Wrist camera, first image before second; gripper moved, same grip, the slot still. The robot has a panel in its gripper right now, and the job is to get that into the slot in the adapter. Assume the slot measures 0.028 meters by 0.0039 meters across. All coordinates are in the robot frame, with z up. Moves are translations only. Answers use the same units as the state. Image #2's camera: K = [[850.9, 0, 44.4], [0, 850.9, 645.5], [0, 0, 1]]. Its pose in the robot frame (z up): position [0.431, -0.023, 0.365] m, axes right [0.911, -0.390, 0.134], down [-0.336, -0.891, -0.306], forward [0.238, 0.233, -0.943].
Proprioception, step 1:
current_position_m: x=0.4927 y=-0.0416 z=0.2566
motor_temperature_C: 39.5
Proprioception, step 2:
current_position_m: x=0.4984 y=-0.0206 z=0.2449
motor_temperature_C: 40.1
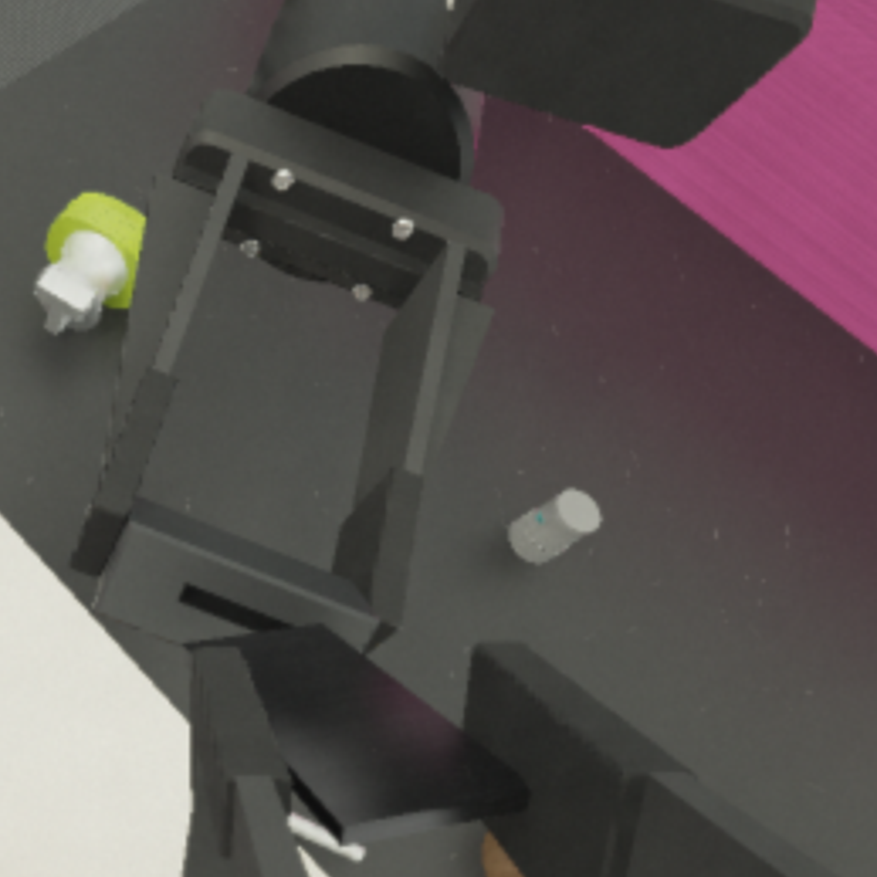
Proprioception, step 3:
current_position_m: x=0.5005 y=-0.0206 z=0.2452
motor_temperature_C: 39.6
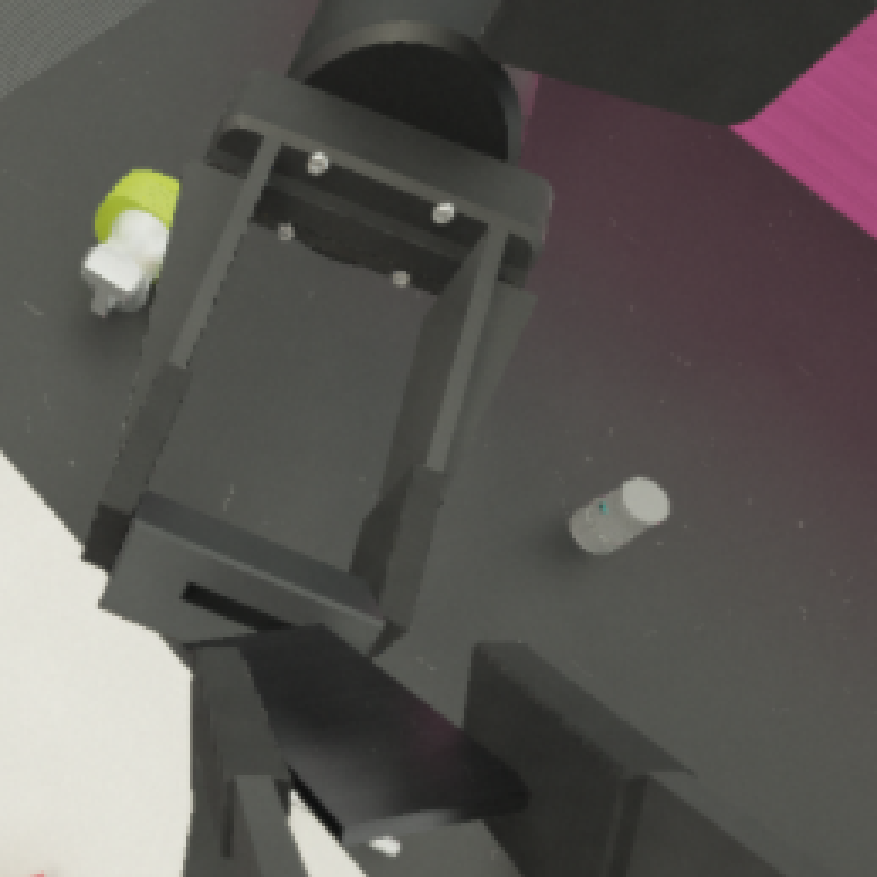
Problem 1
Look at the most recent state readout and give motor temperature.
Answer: 39.6 C

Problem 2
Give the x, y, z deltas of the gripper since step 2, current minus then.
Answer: x=0.0021 y=0.0000 z=0.0003
